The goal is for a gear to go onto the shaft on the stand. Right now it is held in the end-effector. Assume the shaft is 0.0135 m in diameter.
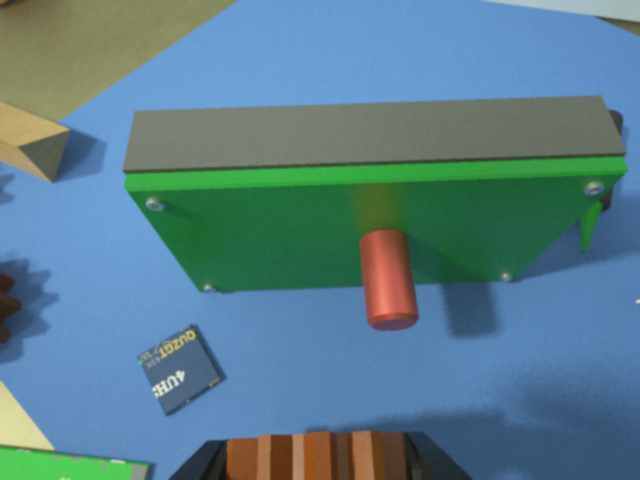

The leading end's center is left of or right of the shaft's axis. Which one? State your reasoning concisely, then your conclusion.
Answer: Leading end at [315, 437], shaft at [393, 325]
Gap along the axis ≈ 25.4 mm
Pushed straight on, it lands at [312, 333]
Its miss has a component of 81.5 px left
Scale that way ≈ 3.82 px/mm
Offset = 81.5 / 3.82 = 21.3 mm
So: left
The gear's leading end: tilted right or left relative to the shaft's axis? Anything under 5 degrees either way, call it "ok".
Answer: ok
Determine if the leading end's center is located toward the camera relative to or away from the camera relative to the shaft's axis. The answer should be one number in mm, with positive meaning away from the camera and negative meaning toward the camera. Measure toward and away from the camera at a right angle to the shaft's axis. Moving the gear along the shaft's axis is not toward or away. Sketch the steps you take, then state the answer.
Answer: Leading end at [315, 437], shaft at [393, 325]
Gap along the axis ≈ 25.4 mm
Pushed straight on, it lands at [312, 333]
Its miss has a component of 3.2 px away from the camera
Scale that way ≈ 1.04 px/mm
Offset = 3.2 / 1.04 = 3.1 mm
So: 3.1
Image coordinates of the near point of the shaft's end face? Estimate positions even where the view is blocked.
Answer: [395, 319]
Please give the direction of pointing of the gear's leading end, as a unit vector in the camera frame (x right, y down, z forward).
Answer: [-0.04, -0.89, 0.46]
